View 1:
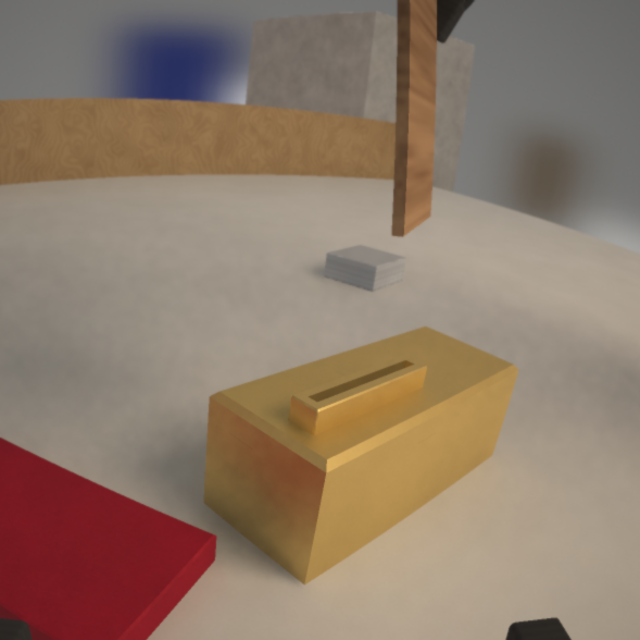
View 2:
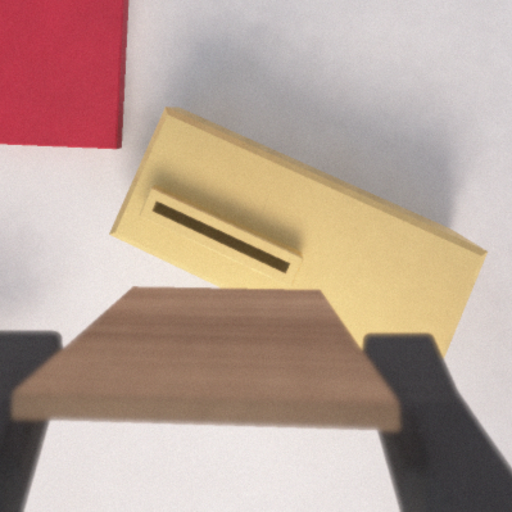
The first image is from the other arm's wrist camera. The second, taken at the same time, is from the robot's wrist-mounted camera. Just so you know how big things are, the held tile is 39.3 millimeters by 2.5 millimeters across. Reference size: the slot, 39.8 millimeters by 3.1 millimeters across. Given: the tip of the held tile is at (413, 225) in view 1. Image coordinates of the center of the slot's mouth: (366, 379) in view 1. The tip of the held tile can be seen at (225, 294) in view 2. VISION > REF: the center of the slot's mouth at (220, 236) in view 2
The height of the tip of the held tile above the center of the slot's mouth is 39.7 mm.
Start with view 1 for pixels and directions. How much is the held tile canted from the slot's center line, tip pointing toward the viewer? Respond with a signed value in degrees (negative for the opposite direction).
2
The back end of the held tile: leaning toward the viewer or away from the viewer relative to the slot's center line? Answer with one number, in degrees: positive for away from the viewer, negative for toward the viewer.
2
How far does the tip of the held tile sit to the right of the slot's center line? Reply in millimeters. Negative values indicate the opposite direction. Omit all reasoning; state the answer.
4.7
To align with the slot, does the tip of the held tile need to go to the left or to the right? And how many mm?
4.7 mm left
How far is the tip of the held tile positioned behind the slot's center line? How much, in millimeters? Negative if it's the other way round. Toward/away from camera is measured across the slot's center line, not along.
2.7
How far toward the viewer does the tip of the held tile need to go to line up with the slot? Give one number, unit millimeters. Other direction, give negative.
2.7
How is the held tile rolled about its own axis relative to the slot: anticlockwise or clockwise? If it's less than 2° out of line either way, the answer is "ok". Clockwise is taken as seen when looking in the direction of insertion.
anticlockwise
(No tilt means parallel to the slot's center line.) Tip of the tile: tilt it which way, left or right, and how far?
6° to the left
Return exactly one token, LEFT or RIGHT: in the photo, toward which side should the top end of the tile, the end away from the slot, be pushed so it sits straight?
RIGHT
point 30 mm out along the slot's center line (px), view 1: (386, 263)
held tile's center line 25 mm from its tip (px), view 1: (418, 118)
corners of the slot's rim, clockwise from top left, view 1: (307, 396), (405, 360), (414, 364), (317, 402)
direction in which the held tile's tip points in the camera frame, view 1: [0.00, 0.91, 0.41]
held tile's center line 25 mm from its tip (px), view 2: (221, 318)
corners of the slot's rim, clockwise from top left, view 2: (156, 200), (290, 263), (285, 273), (151, 210)
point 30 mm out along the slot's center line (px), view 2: (212, 262)
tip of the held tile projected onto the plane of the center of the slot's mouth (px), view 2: (232, 253)
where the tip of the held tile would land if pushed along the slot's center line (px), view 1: (385, 378)
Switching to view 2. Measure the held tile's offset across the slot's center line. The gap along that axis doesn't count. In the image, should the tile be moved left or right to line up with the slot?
Left
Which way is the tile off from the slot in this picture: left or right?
right
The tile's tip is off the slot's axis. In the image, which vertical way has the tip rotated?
Down
